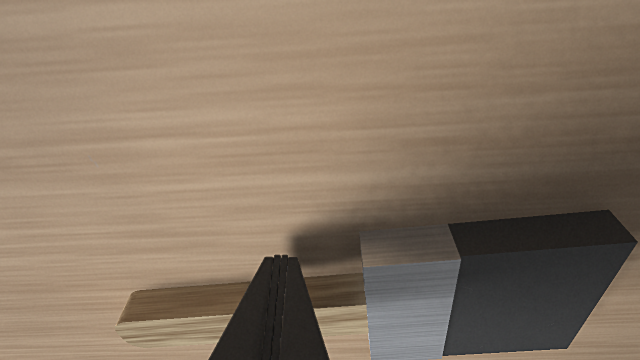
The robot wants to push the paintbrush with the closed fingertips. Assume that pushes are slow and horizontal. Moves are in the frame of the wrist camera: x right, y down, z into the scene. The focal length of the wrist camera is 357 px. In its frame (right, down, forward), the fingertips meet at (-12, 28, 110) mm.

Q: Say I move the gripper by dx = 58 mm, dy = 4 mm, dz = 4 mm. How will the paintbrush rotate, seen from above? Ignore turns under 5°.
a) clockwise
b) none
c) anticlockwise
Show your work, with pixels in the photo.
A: The push goes from (282, 270) to (467, 281).
In the photo, it goes mostly right.
The center of mass is at (395, 301).
The push's line passes above the center of mass.
Pushing right, above the center of mass, turns it clockwise.
Answer: a
